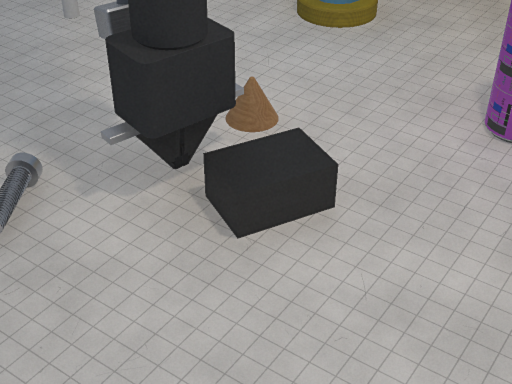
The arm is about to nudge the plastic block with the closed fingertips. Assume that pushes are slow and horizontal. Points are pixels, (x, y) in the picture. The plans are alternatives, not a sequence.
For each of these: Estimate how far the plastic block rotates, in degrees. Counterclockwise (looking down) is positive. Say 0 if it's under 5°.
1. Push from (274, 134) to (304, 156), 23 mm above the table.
-24
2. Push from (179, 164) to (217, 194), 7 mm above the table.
13
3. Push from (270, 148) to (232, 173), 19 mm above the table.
13
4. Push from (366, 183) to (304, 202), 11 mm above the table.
-39
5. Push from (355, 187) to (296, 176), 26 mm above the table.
12
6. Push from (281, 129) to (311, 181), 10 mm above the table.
-33
